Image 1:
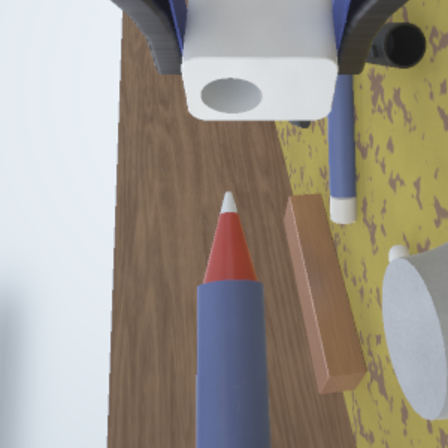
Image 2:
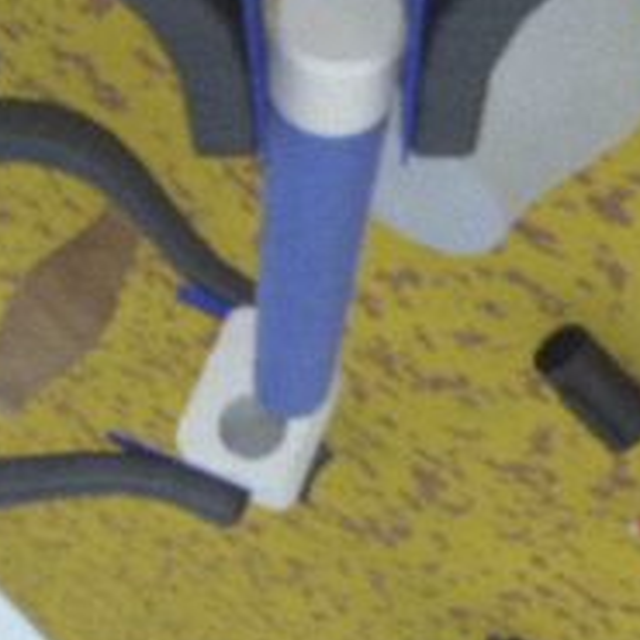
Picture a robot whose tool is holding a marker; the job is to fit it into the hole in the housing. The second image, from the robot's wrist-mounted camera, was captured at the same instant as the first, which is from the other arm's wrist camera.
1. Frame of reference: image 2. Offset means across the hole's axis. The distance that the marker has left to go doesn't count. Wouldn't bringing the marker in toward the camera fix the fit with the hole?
No

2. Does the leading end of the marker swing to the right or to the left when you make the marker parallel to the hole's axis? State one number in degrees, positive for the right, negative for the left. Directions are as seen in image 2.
+6

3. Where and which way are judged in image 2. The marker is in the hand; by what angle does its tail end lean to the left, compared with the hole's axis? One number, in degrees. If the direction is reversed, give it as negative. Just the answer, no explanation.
-6

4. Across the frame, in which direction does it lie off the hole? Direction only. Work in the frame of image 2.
right

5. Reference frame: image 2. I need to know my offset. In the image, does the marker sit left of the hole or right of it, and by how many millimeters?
Right of it, 7 mm
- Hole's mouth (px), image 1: [231, 96]
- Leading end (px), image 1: [228, 192]
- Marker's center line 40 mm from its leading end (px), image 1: [232, 378]
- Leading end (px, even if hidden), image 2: [287, 415]
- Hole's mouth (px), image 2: [252, 425]
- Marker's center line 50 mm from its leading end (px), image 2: [298, 328]
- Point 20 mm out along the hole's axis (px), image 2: [242, 398]
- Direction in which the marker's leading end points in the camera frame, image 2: [-0.06, 0.45, 0.89]
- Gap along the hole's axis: 21 mm
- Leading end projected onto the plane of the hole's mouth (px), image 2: [294, 443]
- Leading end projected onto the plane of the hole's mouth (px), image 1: [231, 118]
